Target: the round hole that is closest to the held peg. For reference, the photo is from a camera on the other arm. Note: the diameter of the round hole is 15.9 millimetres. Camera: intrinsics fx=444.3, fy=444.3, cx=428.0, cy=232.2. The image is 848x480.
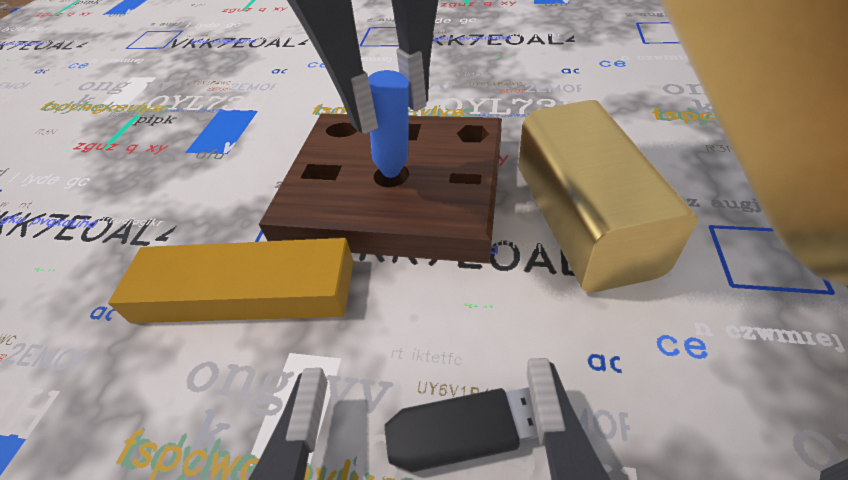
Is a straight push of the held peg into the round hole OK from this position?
No. Tilt the held peg's rear end 6° to the left and 6° away from the viewer, pivoting on its leading end. Then slide it straight in.
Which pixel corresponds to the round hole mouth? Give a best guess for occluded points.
[391, 175]
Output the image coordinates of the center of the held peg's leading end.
[390, 171]
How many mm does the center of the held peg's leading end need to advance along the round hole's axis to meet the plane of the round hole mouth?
2.2 mm
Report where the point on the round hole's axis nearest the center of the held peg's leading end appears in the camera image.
[390, 171]
